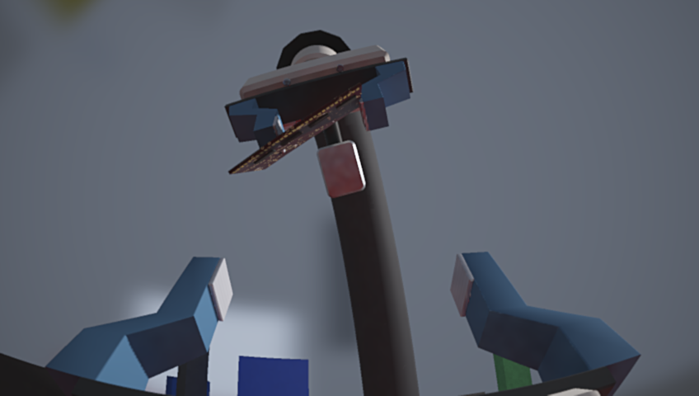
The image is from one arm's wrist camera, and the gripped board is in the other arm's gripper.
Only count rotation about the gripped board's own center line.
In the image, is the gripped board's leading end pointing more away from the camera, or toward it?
toward

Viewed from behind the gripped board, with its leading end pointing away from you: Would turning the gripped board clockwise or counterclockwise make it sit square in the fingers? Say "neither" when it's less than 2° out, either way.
counterclockwise

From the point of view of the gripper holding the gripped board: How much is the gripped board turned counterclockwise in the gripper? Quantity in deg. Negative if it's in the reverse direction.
-19
